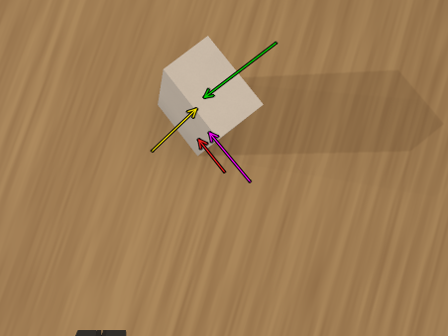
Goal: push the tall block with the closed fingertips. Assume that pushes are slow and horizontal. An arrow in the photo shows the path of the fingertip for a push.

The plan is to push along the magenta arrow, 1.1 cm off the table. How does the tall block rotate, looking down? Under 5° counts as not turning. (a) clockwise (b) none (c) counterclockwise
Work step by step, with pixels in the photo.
The push goes from (249, 181) to (209, 132).
In the photo, it goes mostly up.
The center of mass is at (202, 104). Projected to the push's height, it's at (195, 115).
The push's line passes through the center of mass.
Pushing up, through the center of mass, slides it with almost no turn.
Answer: b
